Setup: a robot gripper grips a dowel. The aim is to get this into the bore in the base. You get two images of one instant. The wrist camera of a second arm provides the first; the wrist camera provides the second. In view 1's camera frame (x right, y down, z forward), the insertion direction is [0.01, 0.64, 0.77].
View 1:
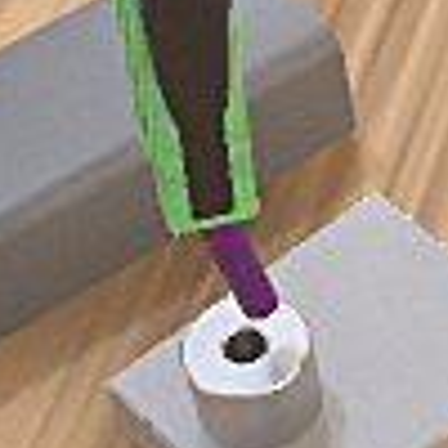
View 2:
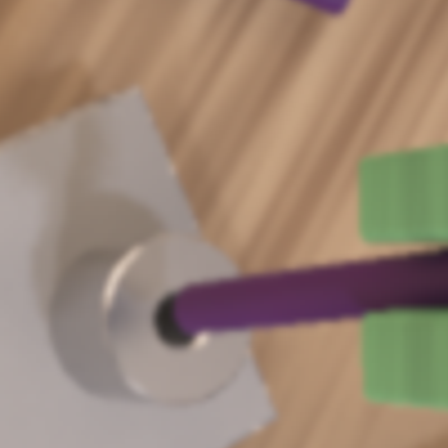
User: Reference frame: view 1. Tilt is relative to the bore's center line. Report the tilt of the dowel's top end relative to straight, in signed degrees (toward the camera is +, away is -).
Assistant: +3°
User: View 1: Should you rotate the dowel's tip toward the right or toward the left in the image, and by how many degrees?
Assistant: Toward the left, 8°
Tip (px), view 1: (260, 303)
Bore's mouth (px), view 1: (245, 344)
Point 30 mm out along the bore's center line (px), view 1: (209, 209)
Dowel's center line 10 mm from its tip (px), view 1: (239, 265)
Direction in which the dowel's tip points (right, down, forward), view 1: [0.12, 0.56, 0.82]
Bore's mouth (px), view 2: (182, 319)
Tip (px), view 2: (195, 308)
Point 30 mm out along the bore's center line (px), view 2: (337, 314)
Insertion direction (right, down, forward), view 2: [-0.53, 0.06, 0.85]
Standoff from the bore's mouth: 9.2 mm
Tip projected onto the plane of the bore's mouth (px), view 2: (154, 310)
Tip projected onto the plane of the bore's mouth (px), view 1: (269, 342)
